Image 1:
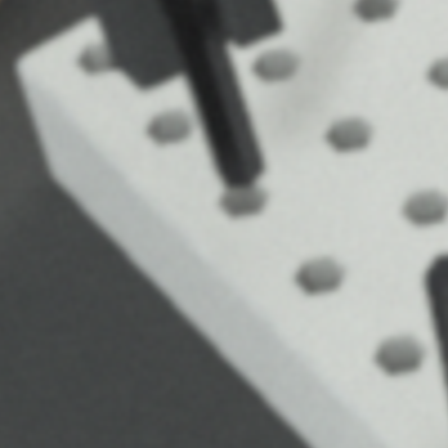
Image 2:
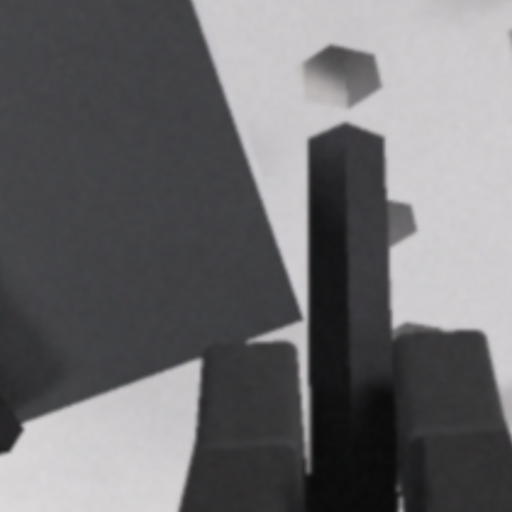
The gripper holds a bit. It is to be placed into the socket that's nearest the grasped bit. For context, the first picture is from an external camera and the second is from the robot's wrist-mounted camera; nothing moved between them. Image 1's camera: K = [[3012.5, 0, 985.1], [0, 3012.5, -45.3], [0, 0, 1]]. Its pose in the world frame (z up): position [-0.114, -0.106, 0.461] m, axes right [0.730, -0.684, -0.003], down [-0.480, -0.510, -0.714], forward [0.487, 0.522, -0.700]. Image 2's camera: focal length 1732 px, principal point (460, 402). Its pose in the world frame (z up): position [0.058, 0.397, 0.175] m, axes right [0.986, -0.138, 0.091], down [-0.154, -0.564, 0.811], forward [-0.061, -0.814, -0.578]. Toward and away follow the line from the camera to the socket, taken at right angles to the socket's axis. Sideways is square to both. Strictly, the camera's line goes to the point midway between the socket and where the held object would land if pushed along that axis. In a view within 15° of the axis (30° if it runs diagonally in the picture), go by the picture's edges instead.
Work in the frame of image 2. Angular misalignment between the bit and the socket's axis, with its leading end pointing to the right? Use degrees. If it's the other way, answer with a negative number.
2
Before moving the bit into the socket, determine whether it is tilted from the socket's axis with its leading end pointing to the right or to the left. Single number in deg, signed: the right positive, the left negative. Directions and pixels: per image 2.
2
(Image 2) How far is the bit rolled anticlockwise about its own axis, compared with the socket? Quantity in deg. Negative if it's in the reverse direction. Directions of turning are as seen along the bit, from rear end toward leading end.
-9
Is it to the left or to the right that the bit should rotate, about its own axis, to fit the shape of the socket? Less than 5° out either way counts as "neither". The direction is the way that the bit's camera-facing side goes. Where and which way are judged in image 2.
Left
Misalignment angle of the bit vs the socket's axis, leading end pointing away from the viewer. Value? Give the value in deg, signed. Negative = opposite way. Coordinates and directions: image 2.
0
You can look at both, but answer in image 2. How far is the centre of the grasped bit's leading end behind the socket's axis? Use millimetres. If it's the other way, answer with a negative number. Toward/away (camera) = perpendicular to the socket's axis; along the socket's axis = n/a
2.1
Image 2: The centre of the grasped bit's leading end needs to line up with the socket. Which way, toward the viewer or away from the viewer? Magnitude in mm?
2.1 mm toward
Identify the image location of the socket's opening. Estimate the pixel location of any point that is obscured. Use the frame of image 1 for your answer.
(244, 199)
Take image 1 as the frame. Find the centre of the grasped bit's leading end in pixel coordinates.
(241, 173)
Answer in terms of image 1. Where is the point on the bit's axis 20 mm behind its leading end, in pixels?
(218, 101)
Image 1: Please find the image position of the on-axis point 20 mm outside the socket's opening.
(225, 127)
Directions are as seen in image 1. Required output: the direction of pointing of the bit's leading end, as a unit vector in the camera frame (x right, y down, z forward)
[0.03, 0.70, 0.71]
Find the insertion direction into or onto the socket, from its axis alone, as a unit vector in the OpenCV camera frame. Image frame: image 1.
[0.00, 0.71, 0.70]
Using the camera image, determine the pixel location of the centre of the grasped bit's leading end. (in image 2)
(346, 149)
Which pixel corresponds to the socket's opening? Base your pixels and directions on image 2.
(339, 77)
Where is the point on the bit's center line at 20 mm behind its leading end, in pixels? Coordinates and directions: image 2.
(349, 290)
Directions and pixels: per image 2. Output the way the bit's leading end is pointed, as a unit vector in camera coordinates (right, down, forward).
[-0.05, -0.81, 0.58]
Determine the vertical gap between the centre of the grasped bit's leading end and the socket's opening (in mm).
9.1
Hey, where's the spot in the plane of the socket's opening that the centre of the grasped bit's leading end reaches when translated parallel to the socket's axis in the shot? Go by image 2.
(342, 90)
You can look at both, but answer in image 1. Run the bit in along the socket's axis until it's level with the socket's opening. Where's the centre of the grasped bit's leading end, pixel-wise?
(250, 205)
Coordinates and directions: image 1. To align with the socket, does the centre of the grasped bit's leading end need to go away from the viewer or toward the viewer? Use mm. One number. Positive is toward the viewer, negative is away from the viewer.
-1.9
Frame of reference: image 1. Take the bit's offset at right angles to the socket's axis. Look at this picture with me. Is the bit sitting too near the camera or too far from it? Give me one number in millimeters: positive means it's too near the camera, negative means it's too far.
+1.9 mm
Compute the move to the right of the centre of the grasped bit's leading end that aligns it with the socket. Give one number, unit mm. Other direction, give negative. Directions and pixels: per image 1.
-0.7
